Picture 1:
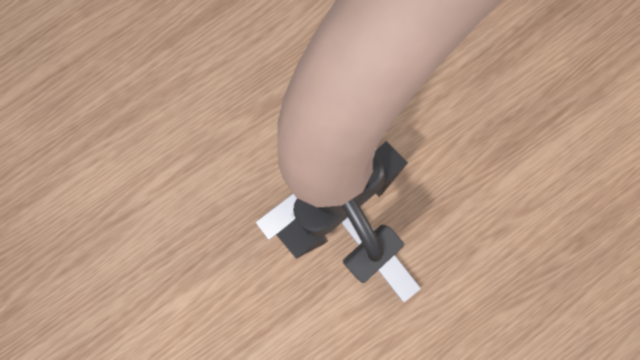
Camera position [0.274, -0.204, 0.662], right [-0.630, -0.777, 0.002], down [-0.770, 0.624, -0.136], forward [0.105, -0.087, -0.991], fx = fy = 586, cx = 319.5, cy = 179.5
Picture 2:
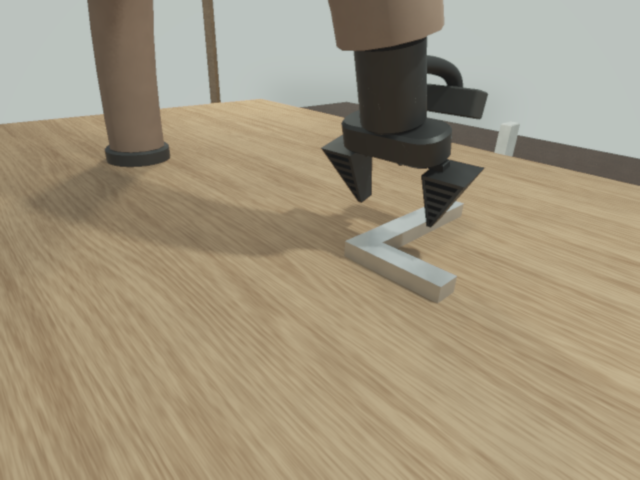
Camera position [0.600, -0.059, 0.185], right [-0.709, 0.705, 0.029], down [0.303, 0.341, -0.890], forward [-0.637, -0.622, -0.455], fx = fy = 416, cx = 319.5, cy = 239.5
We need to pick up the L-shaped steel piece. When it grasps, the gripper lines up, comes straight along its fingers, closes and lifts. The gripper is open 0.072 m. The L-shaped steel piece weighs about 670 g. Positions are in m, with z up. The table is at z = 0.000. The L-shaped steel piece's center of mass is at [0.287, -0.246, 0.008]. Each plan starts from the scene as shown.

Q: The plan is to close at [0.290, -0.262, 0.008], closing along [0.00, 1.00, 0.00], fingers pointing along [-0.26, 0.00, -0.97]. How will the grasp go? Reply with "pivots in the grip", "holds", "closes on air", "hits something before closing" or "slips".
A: holds

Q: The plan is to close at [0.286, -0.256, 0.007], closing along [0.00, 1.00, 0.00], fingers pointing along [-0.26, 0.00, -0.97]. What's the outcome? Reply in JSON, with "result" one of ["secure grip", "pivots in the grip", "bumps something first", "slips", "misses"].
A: {"result": "secure grip"}

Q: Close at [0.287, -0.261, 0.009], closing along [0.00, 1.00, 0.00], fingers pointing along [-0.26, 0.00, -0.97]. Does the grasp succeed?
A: Yes.

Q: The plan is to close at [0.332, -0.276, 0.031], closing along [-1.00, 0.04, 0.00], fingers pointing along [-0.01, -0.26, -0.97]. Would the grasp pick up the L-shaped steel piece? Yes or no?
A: No

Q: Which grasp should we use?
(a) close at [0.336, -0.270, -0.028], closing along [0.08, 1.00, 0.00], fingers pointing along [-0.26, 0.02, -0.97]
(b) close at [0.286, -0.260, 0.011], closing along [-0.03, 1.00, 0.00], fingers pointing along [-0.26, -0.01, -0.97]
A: (b)
